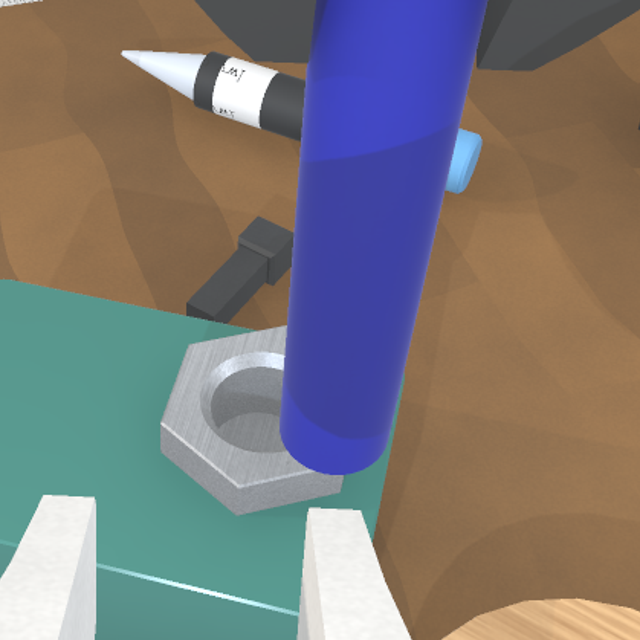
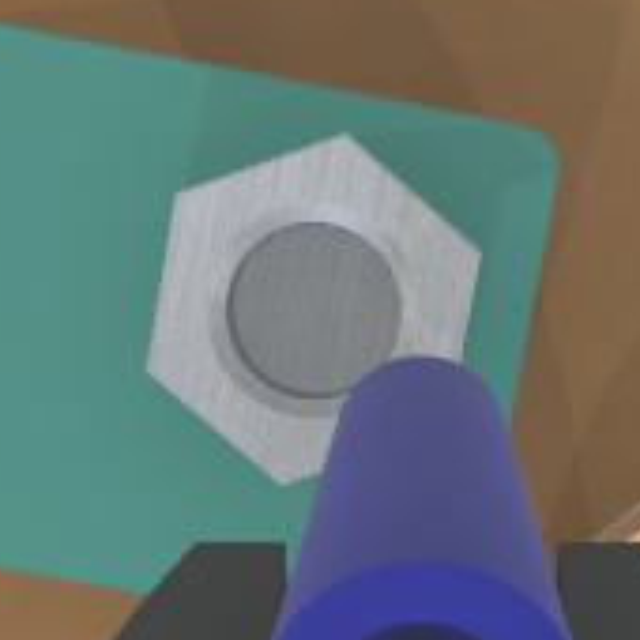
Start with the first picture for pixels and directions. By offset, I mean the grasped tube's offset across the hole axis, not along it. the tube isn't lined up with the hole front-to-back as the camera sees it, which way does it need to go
back, away from the camera
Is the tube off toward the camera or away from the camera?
toward the camera
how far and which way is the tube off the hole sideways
12.9 mm right
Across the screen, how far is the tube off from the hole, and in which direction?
12.9 mm to the right
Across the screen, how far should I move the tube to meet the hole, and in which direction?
12.9 mm to the left
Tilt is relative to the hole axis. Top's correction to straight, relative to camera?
4° away from the camera.
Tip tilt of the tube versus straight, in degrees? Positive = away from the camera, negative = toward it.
+4°
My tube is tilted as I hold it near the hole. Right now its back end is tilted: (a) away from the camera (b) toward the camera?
b
